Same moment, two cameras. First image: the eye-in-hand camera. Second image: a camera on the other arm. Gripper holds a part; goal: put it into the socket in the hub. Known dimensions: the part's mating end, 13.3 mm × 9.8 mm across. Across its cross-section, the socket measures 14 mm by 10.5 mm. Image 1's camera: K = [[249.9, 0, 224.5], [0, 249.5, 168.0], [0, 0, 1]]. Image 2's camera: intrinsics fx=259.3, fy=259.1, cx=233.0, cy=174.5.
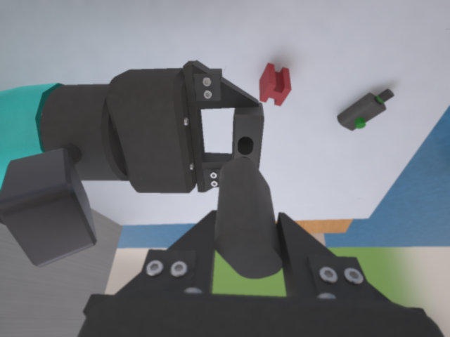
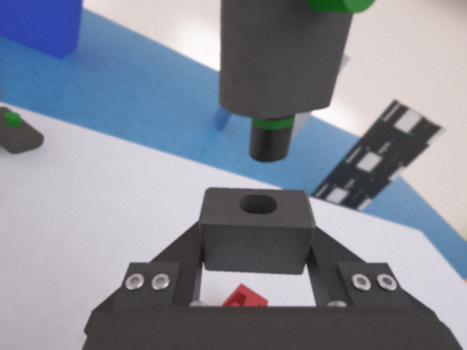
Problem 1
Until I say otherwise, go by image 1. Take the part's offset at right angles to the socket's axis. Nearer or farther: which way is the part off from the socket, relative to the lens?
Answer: Farther
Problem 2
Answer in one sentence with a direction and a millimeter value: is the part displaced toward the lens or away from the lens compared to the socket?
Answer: It is displaced 2.1 mm away from the lens.
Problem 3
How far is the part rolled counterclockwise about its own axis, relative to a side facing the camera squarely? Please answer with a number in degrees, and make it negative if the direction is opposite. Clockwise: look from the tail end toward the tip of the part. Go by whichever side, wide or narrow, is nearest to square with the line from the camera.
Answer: 26
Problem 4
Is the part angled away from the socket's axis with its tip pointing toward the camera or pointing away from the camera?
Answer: toward
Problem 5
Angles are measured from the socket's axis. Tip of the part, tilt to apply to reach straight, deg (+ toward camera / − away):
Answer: -3°
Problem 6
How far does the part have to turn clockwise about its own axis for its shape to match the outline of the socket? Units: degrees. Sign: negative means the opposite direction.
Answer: 32
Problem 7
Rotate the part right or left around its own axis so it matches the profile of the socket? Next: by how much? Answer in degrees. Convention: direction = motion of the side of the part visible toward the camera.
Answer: right, 32°
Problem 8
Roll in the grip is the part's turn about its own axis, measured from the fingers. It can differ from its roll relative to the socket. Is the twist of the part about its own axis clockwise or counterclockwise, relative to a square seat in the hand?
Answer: counterclockwise
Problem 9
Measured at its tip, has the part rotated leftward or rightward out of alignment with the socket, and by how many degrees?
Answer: Leftward, 3°
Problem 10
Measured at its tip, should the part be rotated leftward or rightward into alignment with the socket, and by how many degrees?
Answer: Rightward, 3°
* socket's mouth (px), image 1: (245, 146)
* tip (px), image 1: (244, 165)
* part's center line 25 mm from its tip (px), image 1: (246, 191)
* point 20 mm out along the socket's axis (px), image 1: (244, 161)
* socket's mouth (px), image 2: (258, 204)
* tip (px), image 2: (268, 154)
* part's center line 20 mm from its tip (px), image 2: (277, 90)
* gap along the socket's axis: 21.3 mm
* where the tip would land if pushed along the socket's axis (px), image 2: (263, 204)
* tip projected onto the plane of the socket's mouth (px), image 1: (245, 148)
